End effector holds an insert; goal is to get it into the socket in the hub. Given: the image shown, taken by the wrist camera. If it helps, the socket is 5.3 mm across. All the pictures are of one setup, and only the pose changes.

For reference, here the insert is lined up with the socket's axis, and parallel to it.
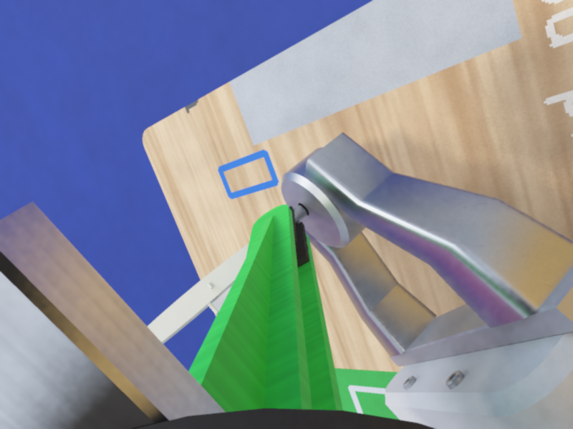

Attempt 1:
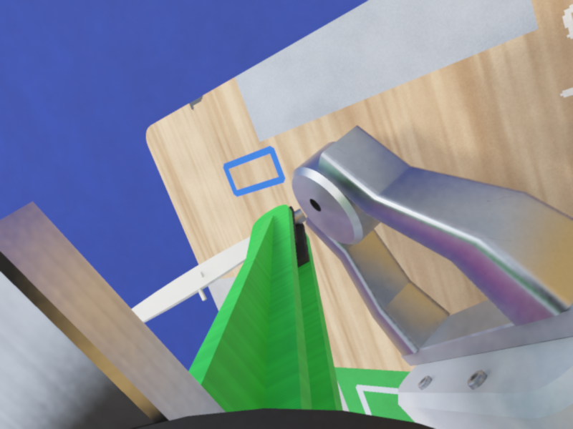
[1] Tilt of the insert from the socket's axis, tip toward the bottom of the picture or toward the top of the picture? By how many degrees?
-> Down, 9 degrees
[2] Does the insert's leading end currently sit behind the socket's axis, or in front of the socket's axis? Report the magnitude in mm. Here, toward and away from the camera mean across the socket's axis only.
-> Behind, 1.3 mm
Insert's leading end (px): [303, 214]
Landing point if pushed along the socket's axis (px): [313, 205]
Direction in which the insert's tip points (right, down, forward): [0.85, -0.52, -0.07]

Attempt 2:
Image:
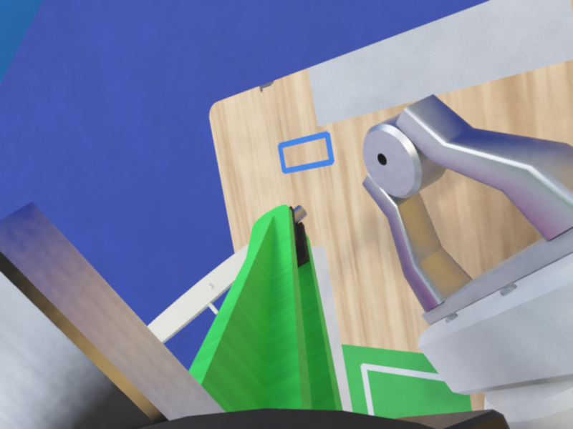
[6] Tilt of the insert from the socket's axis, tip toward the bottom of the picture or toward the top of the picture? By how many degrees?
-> Up, 11 degrees
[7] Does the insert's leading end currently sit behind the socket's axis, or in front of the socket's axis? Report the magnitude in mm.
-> In front, 9.2 mm
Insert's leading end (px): [302, 210]
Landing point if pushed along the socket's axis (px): [398, 157]
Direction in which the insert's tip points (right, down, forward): [0.73, -0.61, 0.31]
